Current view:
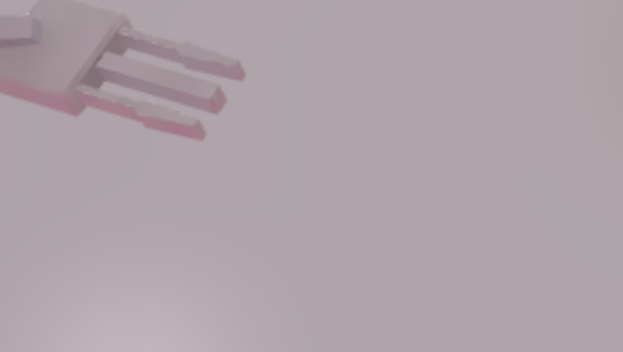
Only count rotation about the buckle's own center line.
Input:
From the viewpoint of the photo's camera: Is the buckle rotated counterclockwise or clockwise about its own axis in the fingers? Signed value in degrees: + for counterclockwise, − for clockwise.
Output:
-18
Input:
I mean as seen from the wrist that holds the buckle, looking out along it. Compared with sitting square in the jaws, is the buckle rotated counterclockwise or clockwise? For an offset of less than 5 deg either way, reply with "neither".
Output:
counterclockwise
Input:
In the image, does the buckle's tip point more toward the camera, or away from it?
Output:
toward
